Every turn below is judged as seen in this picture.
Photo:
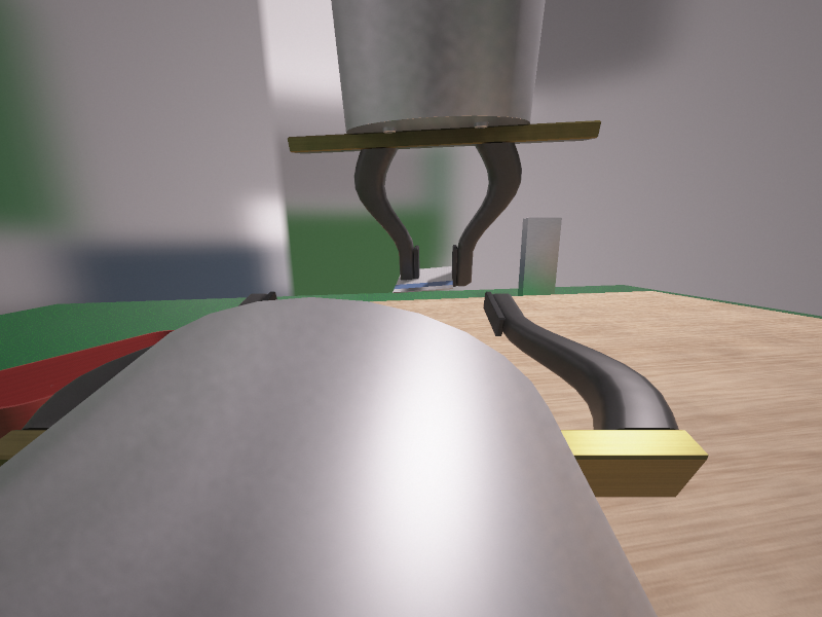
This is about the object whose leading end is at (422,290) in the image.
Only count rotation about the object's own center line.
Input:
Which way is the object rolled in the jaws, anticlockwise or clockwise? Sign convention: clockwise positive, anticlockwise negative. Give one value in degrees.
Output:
-5
